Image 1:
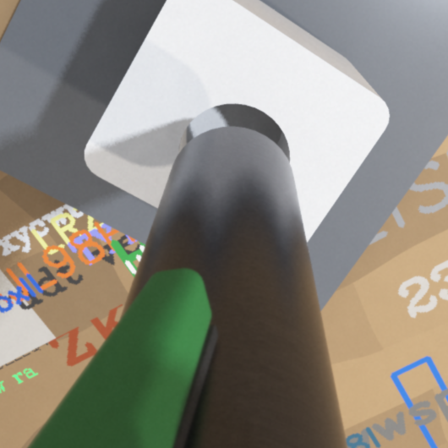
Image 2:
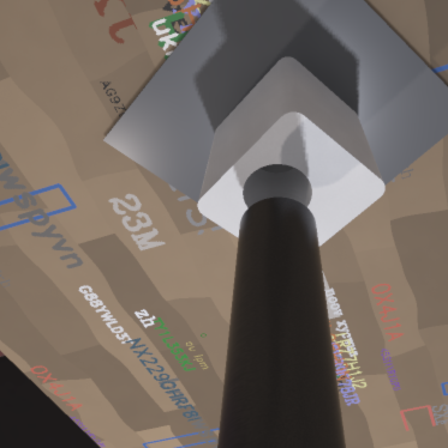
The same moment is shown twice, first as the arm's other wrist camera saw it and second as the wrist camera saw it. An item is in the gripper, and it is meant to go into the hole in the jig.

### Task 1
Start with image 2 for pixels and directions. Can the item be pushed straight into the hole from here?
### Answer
Yes. It's lined up and straight, so guide it straight in.
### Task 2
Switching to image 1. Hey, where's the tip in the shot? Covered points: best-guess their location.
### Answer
(233, 184)
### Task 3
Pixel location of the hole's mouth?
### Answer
(234, 158)
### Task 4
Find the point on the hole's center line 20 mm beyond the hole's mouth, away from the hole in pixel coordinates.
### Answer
(233, 183)
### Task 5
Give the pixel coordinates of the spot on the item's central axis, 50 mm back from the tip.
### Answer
(226, 281)
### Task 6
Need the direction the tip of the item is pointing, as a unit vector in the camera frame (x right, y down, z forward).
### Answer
[-0.11, -0.38, 0.92]
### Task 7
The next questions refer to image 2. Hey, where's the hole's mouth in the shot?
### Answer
(277, 193)
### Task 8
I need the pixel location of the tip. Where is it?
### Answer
(277, 224)
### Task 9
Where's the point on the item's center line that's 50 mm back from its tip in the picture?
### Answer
(279, 336)
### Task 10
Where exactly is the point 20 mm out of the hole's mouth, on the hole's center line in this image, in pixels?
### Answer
(278, 223)
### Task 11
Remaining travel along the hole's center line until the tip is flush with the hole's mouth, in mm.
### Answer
20.8 mm
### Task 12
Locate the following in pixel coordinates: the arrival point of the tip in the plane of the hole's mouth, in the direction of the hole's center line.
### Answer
(277, 193)
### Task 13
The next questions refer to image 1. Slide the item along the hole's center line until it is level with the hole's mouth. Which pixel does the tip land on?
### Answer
(234, 158)
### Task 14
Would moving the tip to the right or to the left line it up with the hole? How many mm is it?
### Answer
0.0 mm
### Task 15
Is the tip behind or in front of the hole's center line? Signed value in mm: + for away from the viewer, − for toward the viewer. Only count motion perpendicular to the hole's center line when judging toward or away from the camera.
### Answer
0.1
